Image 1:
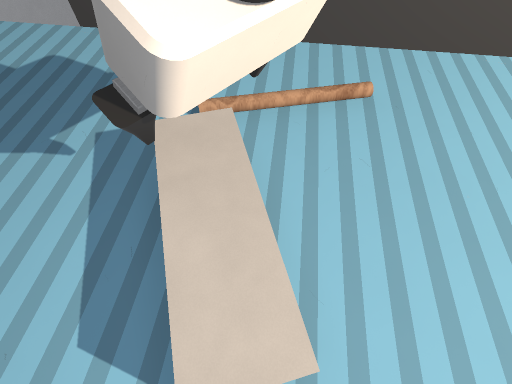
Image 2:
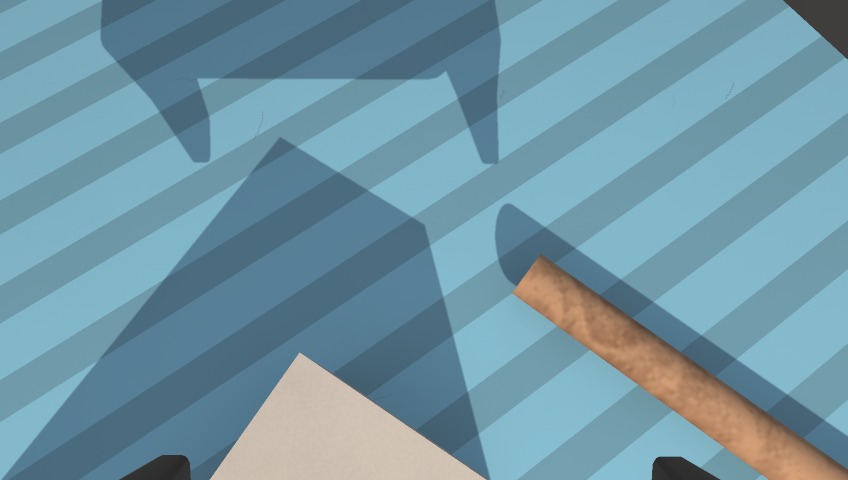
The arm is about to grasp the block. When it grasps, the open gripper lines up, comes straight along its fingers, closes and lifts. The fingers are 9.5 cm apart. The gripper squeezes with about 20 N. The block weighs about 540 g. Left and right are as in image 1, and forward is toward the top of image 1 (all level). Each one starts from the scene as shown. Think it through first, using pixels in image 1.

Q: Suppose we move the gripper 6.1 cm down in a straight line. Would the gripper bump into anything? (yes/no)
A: Path of the gripper's tip: (204, 100) to (213, 157)
Height above the table: 6.8 cm to 0.7 cm
After 1.5 cm, a finger hits the block at (155, 157).
Answer: yes

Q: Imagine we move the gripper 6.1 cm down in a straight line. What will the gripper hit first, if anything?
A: Path of the gripper's tip: (204, 100) to (213, 156)
Height above the table: 6.8 cm to 0.7 cm
After 1.5 cm, a finger hits the block at (155, 157).
Answer: The block
